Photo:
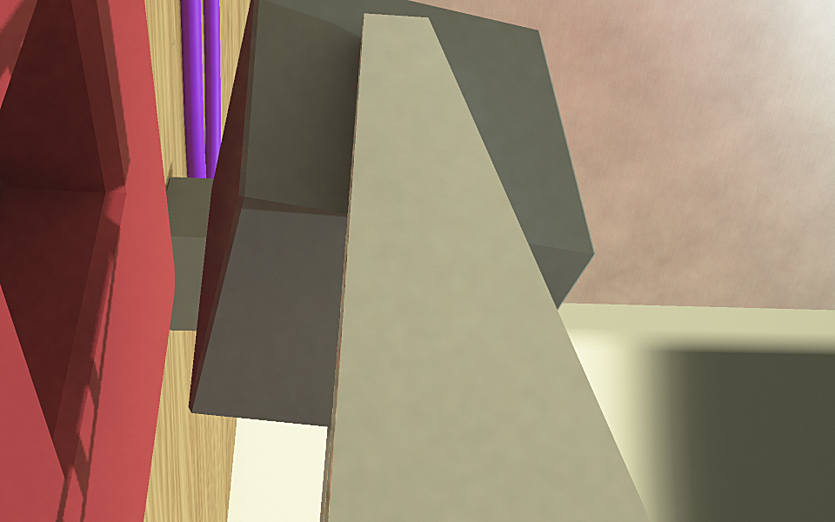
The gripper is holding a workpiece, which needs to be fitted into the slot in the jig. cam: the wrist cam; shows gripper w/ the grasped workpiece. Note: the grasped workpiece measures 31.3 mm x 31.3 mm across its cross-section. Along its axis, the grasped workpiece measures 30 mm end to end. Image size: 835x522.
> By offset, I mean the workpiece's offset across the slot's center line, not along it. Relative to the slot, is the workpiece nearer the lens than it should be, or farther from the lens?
Farther

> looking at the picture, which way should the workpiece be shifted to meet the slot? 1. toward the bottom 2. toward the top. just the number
1

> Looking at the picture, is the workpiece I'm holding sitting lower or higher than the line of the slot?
higher

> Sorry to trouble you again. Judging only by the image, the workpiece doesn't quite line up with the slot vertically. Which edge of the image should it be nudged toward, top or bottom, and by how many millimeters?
Bottom, 0.8 mm

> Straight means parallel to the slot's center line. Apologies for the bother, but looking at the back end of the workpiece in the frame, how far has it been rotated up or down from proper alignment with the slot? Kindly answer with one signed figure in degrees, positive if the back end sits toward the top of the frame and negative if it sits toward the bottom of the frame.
-7°

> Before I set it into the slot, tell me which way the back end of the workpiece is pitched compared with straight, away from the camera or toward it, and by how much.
Away from the camera by 8°

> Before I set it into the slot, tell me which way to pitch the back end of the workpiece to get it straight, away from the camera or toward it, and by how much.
Toward the camera by 8°

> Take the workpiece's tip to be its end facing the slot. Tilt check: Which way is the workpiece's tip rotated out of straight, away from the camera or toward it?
The tip is rotated 8° toward the camera.
